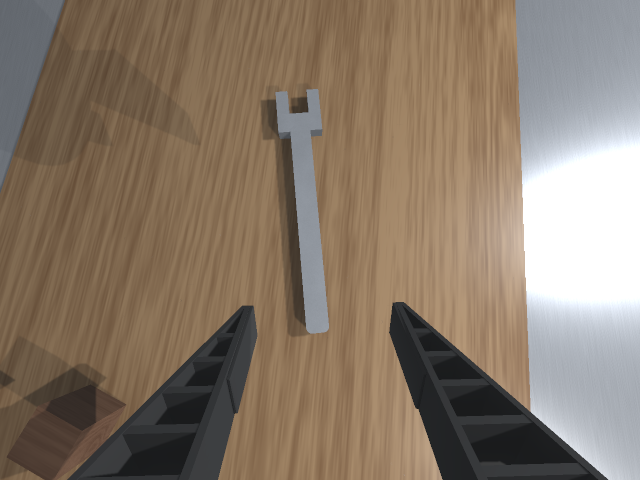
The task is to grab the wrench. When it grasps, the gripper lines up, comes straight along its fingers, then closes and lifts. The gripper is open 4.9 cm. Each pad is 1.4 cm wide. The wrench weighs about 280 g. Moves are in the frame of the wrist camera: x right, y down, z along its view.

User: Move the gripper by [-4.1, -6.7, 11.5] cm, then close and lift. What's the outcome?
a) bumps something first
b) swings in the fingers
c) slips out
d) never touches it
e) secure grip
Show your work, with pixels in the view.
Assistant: Open fingertips: [237, 191] and [300, 190]
Their height above the table: 1.0 cm
Way in: a finger hits the wrench at [304, 199].
Answer: a
